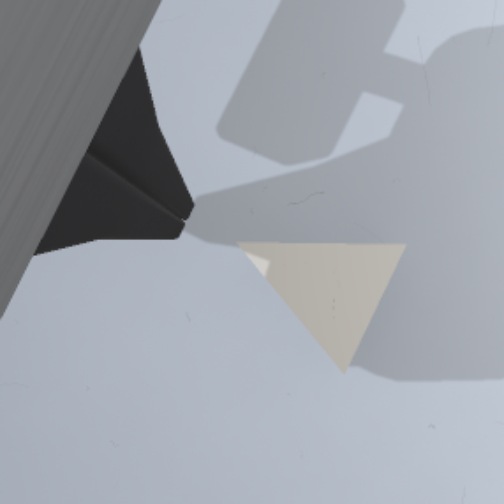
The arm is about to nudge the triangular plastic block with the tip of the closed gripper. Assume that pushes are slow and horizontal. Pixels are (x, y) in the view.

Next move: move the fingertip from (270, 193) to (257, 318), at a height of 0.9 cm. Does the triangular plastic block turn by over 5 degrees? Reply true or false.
true
